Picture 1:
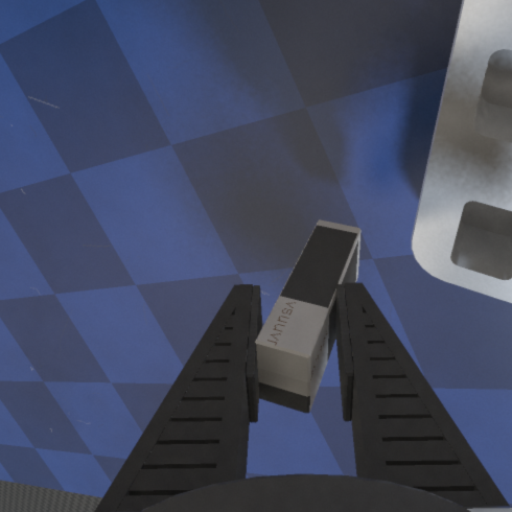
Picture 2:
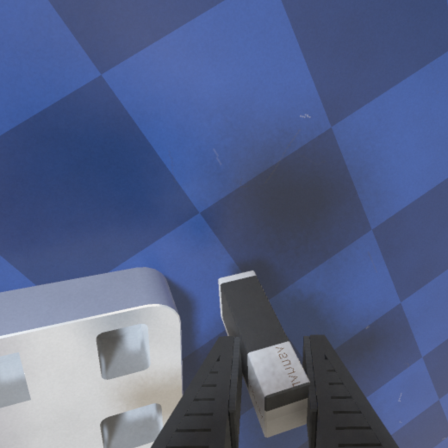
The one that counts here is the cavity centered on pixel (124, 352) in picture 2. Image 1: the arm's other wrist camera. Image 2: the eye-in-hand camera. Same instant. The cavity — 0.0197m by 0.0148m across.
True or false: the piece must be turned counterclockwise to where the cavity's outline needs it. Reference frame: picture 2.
False
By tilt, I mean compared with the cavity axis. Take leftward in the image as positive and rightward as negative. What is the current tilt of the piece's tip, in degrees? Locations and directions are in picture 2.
-3.4°
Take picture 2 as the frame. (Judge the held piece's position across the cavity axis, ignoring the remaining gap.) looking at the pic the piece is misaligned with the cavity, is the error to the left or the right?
to the right
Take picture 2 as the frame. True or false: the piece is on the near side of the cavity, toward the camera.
True
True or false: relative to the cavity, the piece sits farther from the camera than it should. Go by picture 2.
False
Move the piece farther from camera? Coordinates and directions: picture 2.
Yes
